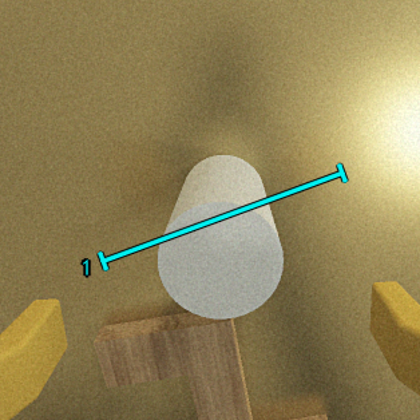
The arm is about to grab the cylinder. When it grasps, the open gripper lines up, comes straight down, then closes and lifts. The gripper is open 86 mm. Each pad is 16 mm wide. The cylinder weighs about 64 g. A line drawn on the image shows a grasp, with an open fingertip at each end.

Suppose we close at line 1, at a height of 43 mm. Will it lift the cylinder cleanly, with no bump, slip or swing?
Yes.
